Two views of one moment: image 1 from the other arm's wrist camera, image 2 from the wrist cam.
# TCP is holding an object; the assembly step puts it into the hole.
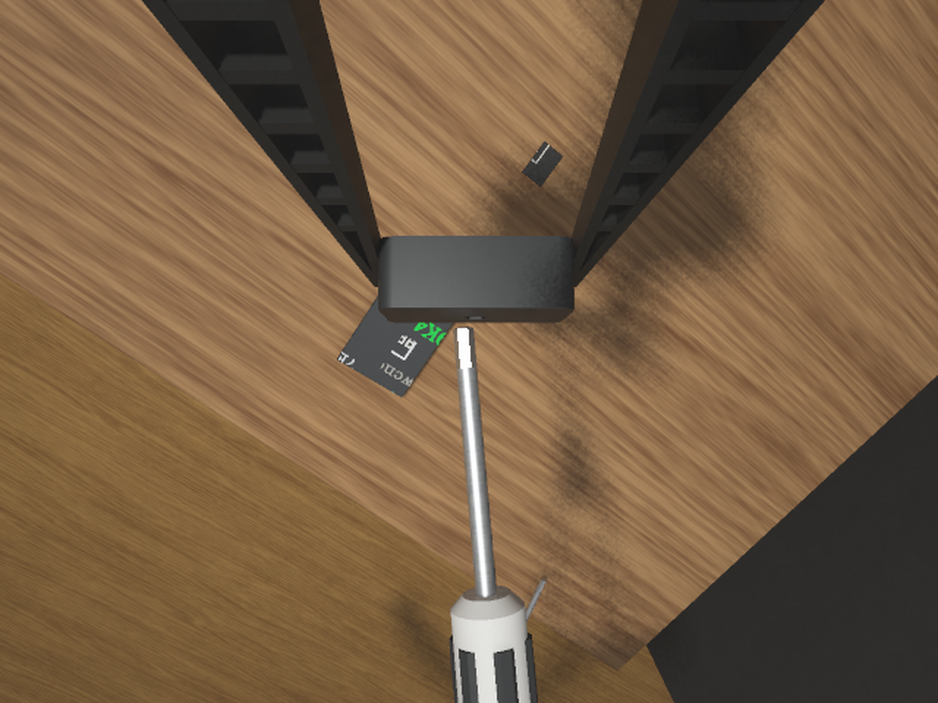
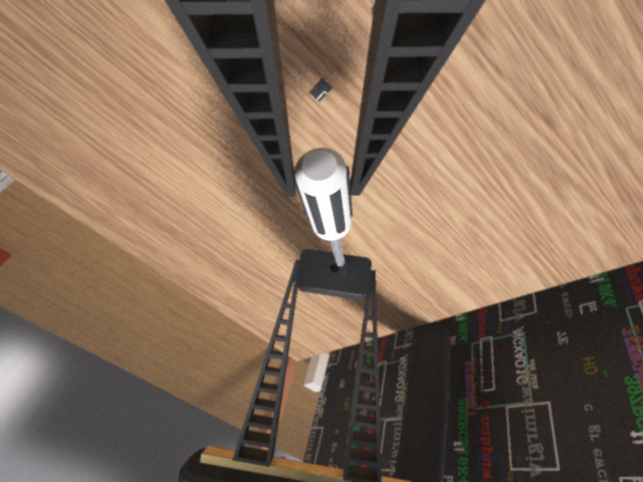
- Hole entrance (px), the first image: (475, 317)
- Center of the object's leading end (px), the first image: (463, 328)
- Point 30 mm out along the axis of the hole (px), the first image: (475, 443)
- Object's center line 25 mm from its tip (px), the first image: (472, 430)
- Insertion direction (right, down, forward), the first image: [0.00, -1.00, 0.09]
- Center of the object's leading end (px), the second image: (340, 262)
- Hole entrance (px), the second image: (334, 268)
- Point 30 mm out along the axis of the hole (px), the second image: (335, 253)
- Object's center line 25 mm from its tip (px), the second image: (337, 250)
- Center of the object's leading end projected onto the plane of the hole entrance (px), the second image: (340, 263)
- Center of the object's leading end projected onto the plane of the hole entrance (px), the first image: (463, 319)
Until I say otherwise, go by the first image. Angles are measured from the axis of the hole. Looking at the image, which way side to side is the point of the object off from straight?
Left
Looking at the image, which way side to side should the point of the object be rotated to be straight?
Right
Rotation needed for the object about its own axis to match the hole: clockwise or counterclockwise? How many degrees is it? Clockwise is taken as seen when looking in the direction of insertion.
Hard to tell from this view: probably between 20 deg clockwise and 9 deg counterclockwise. I'd look again from closer, or from another side.
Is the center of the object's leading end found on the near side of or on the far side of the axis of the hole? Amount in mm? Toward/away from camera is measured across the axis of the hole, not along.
Far side, 3.3 mm
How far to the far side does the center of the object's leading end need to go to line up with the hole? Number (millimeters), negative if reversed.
-3.3
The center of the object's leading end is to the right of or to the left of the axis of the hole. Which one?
Left
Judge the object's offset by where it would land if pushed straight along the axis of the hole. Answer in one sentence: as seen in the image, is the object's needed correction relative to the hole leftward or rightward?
Its needed correction is rightward.
